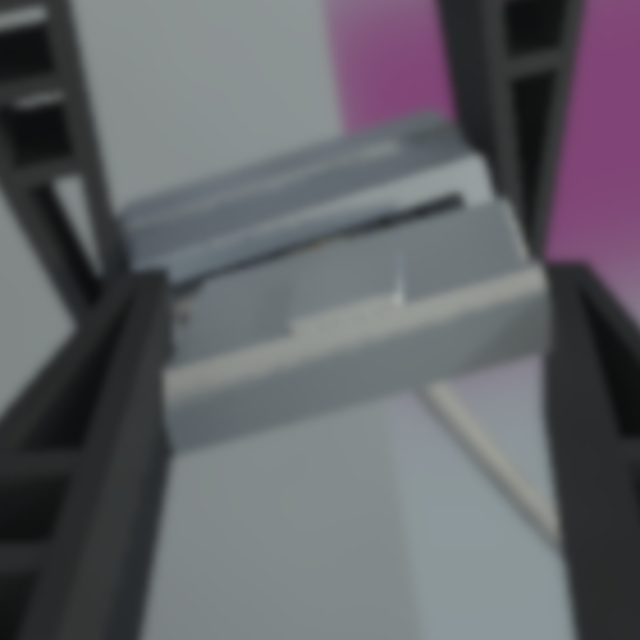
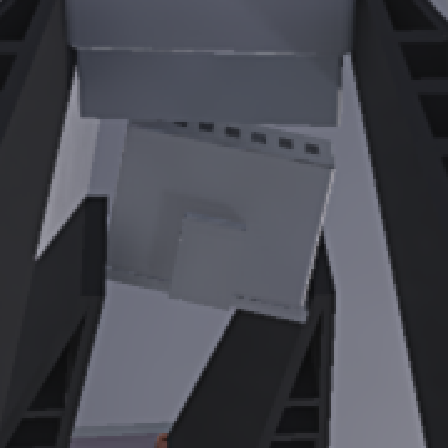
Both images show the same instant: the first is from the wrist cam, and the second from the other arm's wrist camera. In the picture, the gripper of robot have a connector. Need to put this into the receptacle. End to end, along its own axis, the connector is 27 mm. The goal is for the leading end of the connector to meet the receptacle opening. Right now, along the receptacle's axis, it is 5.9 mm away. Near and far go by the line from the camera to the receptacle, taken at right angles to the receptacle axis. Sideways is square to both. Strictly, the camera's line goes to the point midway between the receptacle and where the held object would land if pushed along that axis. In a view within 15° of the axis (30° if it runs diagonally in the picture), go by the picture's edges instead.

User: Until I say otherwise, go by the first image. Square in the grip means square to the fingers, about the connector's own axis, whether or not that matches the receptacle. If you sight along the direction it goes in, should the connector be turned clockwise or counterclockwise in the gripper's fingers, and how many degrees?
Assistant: Clockwise, 15 degrees
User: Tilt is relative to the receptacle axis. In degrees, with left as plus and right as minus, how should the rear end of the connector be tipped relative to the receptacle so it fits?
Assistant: -10°
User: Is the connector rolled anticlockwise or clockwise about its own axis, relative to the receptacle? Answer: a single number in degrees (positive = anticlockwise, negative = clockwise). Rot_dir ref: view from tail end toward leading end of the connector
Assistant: 0
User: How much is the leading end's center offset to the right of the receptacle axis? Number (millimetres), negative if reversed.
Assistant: 3
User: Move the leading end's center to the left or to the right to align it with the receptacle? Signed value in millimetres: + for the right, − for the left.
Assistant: -3
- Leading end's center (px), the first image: (362, 268)
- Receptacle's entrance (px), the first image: (326, 268)
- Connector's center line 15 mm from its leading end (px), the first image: (360, 316)
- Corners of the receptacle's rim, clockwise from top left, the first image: (166, 285), (462, 189), (479, 252), (184, 350)
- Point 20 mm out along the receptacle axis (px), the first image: (358, 325)
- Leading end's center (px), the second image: (232, 132)
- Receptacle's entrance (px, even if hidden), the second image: (212, 94)
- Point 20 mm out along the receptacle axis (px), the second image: (213, 208)
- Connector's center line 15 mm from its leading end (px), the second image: (215, 216)
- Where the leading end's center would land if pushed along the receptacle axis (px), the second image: (232, 97)
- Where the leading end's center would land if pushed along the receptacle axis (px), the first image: (353, 254)
